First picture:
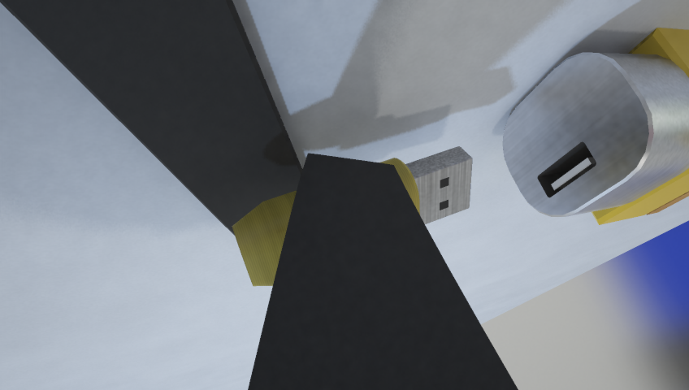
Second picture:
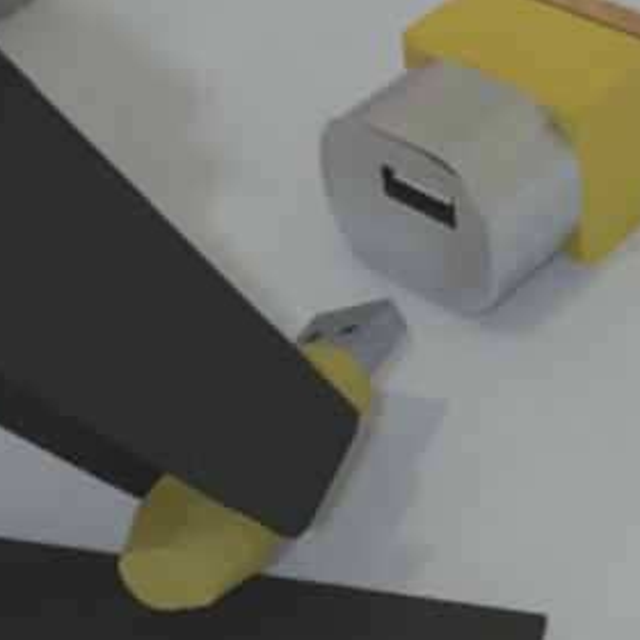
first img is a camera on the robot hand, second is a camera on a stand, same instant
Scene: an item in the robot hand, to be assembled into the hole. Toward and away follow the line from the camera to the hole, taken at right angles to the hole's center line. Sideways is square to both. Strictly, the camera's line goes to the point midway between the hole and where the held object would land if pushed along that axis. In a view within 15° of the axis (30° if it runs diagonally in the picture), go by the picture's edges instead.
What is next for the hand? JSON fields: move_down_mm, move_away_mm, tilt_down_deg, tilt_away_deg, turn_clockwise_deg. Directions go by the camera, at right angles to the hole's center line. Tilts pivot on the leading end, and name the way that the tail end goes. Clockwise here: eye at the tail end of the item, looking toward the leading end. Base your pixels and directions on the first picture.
{"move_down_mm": 1.2, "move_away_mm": -7.8, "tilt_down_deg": -11, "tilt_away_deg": -15, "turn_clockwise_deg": 27}
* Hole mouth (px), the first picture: [565, 170]
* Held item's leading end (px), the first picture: [465, 177]
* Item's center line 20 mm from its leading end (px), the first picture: [366, 212]
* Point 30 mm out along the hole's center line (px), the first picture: [438, 187]
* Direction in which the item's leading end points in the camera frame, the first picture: [0.92, -0.32, 0.21]
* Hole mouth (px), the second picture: [418, 196]
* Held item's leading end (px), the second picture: [361, 320]
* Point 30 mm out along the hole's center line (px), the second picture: [241, 328]
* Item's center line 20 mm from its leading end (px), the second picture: [279, 429]
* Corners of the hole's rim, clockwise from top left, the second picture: [380, 162], [453, 198], [457, 230], [384, 194]
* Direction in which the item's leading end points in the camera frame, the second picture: [0.39, -0.44, 0.81]
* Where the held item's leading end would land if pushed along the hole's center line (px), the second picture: [459, 243]
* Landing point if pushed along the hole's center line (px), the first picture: [531, 169]
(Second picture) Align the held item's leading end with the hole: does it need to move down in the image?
No
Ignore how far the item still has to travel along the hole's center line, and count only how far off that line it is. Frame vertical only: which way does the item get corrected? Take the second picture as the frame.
Toward the top
